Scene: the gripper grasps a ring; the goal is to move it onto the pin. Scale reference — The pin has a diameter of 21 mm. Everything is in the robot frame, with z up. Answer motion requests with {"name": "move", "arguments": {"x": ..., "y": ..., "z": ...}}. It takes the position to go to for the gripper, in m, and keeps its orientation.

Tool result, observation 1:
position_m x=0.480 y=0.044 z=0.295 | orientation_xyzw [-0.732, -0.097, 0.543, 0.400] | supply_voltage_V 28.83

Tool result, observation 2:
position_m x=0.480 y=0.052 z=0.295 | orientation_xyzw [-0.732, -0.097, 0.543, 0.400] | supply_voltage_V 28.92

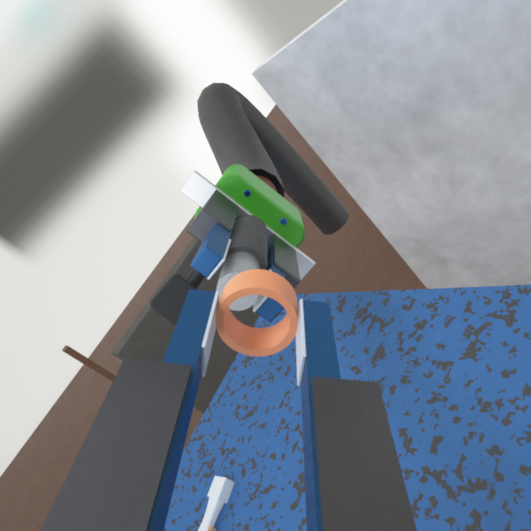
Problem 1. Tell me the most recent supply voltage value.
28.92 V
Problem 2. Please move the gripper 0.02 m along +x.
{"name": "move", "arguments": {"x": 0.500, "y": 0.052, "z": 0.295}}
